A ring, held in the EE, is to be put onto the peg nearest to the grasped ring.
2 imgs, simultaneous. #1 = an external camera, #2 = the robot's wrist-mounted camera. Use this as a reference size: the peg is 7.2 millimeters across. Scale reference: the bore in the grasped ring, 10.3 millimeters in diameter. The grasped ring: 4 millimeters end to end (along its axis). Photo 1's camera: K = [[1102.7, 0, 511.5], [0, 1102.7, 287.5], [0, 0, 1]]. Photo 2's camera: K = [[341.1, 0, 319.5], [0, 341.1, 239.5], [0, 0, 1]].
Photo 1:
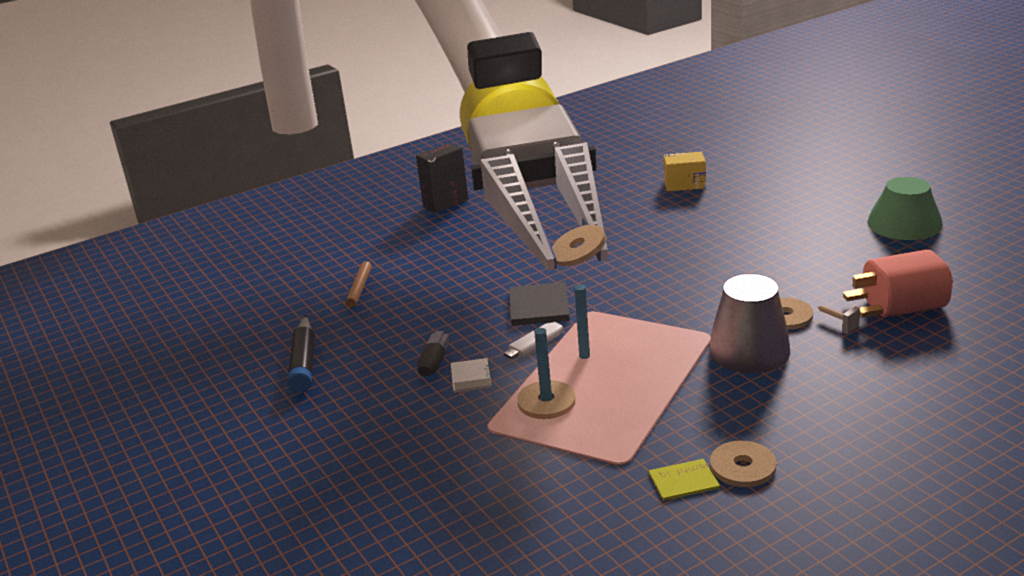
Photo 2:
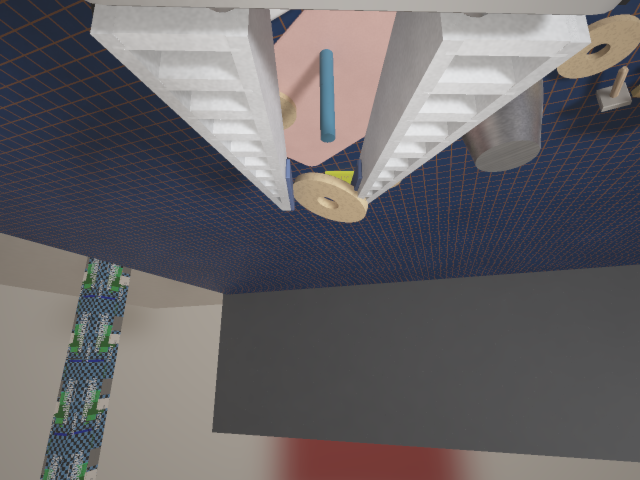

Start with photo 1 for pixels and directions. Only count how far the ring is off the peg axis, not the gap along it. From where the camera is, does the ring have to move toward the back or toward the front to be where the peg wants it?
back
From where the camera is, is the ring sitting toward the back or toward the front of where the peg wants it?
front
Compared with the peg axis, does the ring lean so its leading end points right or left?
right
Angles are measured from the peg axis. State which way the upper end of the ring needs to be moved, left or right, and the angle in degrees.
Right, 20 degrees
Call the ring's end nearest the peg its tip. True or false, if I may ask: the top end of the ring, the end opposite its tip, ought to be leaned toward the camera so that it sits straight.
False
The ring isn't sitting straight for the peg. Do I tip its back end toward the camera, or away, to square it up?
Away
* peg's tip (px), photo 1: (579, 287)
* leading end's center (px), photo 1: (579, 247)
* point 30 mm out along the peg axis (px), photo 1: (576, 244)
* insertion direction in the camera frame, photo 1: [0.09, 0.87, 0.49]
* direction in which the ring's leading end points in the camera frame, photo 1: [0.43, 0.76, 0.49]
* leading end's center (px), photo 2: (330, 195)
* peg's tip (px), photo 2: (327, 138)
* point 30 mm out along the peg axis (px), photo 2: (329, 195)
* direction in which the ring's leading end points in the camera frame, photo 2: [0.34, -0.89, 0.32]
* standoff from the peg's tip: 2.88 cm
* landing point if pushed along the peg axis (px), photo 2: (329, 141)
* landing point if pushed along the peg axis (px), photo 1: (582, 288)
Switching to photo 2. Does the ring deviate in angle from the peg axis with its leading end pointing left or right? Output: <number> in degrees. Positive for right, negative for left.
20
